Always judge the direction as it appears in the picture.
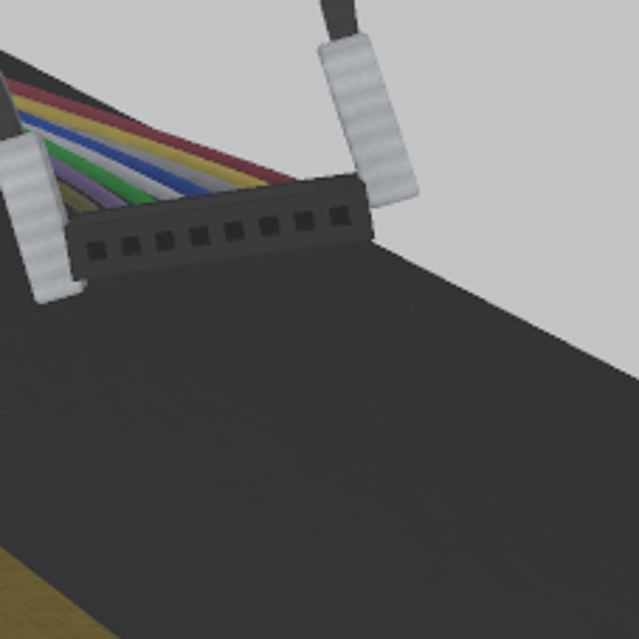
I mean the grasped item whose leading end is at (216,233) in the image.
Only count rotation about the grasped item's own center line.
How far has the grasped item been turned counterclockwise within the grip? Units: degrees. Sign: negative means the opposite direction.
-7.9

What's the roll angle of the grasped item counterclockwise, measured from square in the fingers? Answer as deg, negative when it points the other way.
-7.9
